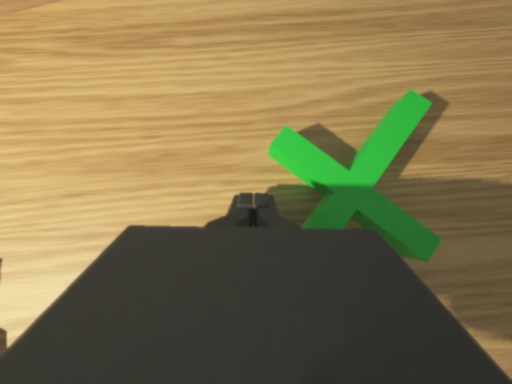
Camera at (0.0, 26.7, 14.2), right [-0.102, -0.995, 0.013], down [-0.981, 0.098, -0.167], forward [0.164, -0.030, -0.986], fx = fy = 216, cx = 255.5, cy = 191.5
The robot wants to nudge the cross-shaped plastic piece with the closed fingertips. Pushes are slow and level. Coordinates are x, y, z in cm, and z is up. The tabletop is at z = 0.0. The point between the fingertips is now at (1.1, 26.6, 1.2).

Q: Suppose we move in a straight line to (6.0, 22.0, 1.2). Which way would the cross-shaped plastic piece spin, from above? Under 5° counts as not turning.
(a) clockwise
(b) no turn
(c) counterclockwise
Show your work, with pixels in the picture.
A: The push goes from (253, 211) to (317, 128).
In the picture, it goes mostly up.
The center of mass is at (346, 192).
The push's line passes left of the center of mass.
Pushing up, left of the center of mass, turns it clockwise.
Answer: a

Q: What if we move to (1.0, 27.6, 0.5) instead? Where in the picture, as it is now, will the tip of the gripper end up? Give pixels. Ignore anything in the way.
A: (237, 214)

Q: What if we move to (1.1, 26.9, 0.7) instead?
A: (249, 212)
